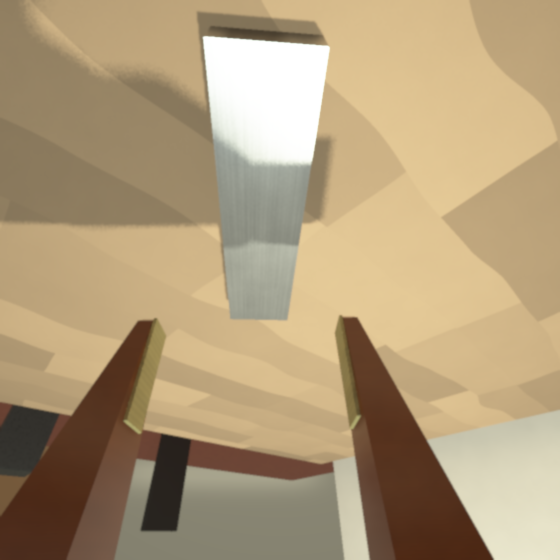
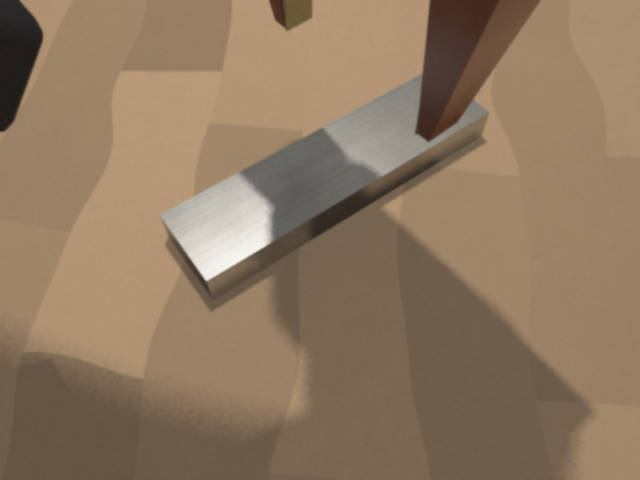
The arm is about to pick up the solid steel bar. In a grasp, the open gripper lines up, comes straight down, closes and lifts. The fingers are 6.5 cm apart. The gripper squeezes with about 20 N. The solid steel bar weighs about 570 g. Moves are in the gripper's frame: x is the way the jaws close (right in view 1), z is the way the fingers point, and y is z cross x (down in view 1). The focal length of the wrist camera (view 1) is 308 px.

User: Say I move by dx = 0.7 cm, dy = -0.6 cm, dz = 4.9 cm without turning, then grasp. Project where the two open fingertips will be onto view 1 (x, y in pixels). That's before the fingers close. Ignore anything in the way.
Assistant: [197, 229] and [338, 227]

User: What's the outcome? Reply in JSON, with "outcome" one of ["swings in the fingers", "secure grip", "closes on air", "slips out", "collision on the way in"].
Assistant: {"outcome": "secure grip"}

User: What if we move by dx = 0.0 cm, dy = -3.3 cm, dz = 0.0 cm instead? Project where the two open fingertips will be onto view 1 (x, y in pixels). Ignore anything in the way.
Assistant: [130, 265] and [352, 262]

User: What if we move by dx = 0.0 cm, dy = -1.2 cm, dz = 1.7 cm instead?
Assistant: [164, 270] and [334, 268]
